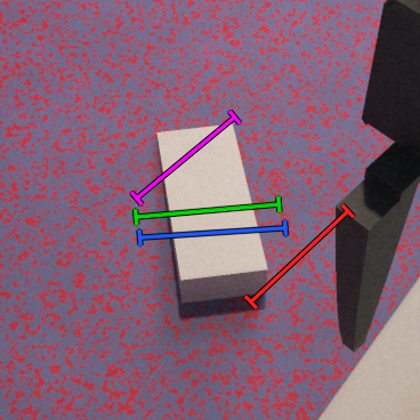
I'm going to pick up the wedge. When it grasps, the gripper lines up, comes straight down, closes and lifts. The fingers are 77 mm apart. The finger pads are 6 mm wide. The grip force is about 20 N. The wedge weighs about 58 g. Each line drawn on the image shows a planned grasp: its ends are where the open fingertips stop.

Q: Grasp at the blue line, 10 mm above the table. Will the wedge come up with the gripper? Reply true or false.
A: true
